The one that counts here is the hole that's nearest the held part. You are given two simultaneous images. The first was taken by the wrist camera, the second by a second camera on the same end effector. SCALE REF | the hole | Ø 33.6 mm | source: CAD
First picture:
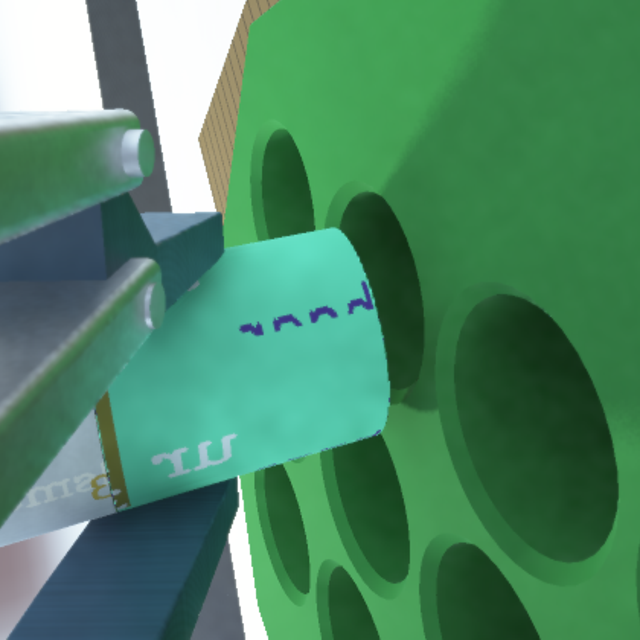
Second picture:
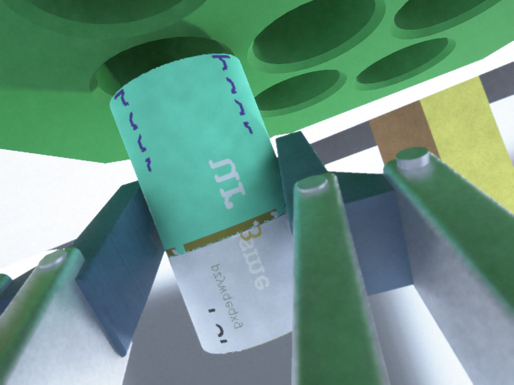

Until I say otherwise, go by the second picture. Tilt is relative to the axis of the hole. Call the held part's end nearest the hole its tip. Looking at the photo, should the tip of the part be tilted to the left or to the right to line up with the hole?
To the right.
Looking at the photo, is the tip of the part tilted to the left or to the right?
To the left.
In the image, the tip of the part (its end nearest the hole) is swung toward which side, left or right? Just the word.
left
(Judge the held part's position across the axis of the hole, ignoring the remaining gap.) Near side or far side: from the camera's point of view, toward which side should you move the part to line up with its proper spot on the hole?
Far side
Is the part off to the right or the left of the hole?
It's off to the right.
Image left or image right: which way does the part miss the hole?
Image right
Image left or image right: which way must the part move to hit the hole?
Image left
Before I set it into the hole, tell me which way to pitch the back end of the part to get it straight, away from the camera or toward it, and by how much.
Toward the camera by 6°
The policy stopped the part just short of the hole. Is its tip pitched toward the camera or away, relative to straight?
Its tip is pitched toward the camera.
